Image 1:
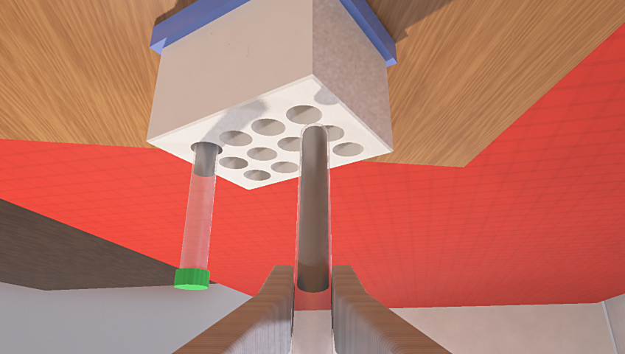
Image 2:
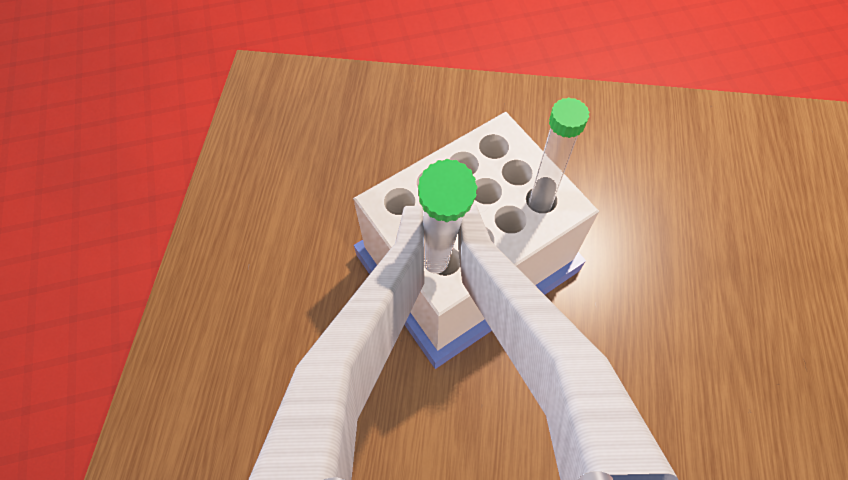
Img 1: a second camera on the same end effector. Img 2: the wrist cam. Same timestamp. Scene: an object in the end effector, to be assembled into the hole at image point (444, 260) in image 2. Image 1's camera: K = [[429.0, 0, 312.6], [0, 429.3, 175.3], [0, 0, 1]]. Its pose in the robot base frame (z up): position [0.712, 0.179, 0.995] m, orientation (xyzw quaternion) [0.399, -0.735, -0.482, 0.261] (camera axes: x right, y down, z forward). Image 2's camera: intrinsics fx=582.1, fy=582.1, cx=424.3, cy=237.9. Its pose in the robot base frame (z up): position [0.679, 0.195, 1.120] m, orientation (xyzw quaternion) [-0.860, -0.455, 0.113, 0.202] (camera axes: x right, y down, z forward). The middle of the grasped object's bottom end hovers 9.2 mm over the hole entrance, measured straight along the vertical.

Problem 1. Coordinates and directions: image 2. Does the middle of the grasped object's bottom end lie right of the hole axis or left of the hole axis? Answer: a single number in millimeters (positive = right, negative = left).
-3.5

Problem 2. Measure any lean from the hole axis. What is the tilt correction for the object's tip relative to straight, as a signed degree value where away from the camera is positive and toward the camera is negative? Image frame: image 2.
-16°

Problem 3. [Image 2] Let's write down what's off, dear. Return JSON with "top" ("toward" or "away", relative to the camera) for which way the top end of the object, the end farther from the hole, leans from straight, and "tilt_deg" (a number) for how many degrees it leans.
{"top": "toward", "tilt_deg": 16}

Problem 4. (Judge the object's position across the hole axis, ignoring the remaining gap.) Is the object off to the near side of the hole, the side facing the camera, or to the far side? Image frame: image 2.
near

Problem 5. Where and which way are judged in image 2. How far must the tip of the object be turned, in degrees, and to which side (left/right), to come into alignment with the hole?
2 degrees, right
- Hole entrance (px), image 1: (304,115)
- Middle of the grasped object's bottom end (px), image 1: (314,131)
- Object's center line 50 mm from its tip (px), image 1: (313,267)
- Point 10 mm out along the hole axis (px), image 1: (303,140)
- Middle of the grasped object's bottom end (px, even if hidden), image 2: (435,261)
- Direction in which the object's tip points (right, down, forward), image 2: [-0.01, 0.19, 0.98]
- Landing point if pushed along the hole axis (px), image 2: (435,271)
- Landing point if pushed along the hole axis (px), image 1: (314,108)

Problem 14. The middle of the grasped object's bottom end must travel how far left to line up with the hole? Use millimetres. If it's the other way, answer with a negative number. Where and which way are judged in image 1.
3.7

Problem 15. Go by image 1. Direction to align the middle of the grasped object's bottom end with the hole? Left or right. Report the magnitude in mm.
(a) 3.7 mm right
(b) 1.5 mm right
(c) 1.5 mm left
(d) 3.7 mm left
d

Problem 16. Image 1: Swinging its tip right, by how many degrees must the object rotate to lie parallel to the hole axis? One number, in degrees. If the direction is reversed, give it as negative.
-1

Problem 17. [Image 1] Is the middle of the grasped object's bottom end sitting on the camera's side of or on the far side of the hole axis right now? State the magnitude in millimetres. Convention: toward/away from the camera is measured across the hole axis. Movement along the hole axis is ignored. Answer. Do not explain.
Camera's side, 4.4 mm

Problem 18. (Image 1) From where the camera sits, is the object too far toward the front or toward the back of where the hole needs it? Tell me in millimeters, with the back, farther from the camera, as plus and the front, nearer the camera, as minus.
-4.4 mm
